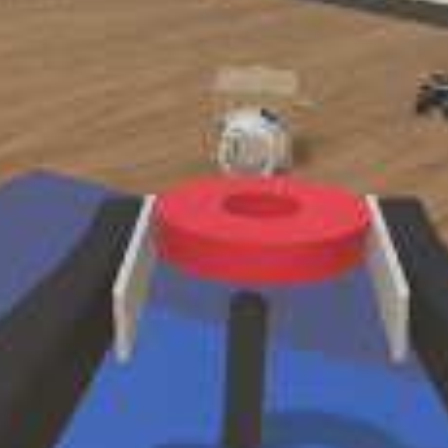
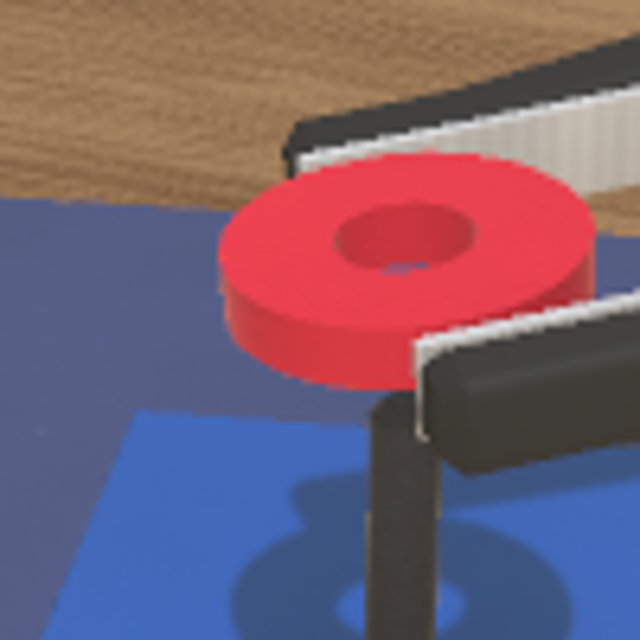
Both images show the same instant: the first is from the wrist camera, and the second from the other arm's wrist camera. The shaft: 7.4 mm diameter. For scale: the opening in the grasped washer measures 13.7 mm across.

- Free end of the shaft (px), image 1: x=249, y=297
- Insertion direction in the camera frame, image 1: [-0.05, 0.97, 0.23]
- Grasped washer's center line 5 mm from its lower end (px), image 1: x=261, y=214
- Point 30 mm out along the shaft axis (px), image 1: x=257, y=131
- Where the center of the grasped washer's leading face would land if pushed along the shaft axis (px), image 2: x=405, y=396
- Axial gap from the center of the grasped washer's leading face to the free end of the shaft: 10.7 mm
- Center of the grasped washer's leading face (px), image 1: x=260, y=242
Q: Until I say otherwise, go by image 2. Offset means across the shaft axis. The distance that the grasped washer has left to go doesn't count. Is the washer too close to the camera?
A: No.
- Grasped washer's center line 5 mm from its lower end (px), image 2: x=405, y=251
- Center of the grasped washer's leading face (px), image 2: x=408, y=298
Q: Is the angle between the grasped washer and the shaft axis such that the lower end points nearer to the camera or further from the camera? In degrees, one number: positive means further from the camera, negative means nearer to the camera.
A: 2
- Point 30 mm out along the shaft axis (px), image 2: x=414, y=114
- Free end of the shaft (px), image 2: x=406, y=403
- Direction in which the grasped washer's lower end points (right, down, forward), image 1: [-0.05, 0.99, 0.15]
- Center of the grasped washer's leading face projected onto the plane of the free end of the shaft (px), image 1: x=256, y=299
